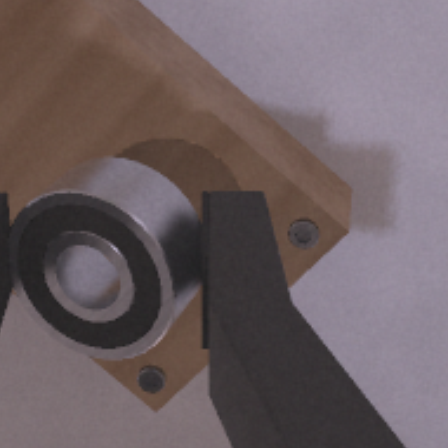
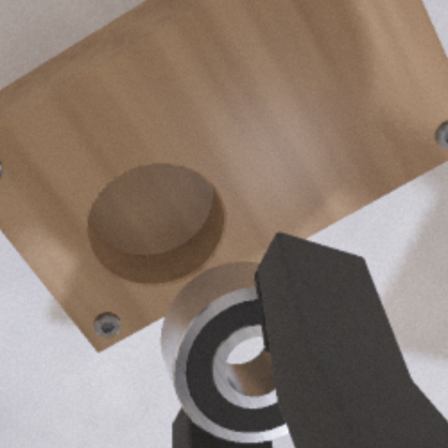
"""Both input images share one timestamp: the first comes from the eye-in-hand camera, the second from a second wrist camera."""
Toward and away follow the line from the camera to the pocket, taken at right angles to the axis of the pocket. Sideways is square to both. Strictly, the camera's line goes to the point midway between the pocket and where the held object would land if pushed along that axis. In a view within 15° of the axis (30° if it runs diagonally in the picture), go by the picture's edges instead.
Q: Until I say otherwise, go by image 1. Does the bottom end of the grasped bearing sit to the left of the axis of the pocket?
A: Yes
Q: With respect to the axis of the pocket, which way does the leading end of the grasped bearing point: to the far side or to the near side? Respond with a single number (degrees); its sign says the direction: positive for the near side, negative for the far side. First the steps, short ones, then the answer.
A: If it were straight, the grasped bearing would be seen about 29° from end-on
It's seen about 38° from end-on
Its tail end leans 38 - 29 = 9° to the far side, so its leading end points to the near side
So: 9
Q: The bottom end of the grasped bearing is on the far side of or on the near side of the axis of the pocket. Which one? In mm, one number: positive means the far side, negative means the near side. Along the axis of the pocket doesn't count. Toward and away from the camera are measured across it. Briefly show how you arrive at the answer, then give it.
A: Image 1: leading end at x=124, y=239, pocket at x=169, y=210
Image 2: leading end at x=238, y=336, pocket at x=156, y=227
Let g be the gap along the axis, d the offset away from image 1's camera, and s the offset to the right in image 1
s ≈ -4.3 mm
In image 1 it looks 6.4 mm out along the axis: 0.44 g + 0.9 d + 0.02 s = 6.4
In image 2 it looks 20.7 mm out along the axis: 0.51 g - 0.72 d + 0.47 s = 20.7
Solving: g = 32.4 mm, d = -8.6 mm
So: -8.6
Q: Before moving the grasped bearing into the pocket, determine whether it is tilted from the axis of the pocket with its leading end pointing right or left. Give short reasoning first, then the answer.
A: Leading end at x=124, y=239
10 mm back along its center line: x=93, y=272
If it were straight, that would be at x=108, y=271
The difference has a component of 13.3 px left
At about 7.34 px/mm, that's 13.3 / 7.34 = 1.8 mm
Its tail end leans asin(1.8 / 10) = 10° that way, so its leading end points right
So: Right
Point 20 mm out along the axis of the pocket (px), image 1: x=145, y=262
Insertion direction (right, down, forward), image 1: [0.16, -0.32, 0.93]
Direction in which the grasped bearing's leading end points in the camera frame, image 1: [0.37, -0.35, 0.86]
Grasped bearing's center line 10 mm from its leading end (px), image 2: x=254, y=362
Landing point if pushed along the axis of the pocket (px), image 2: x=203, y=237
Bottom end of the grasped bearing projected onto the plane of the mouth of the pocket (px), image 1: x=166, y=159
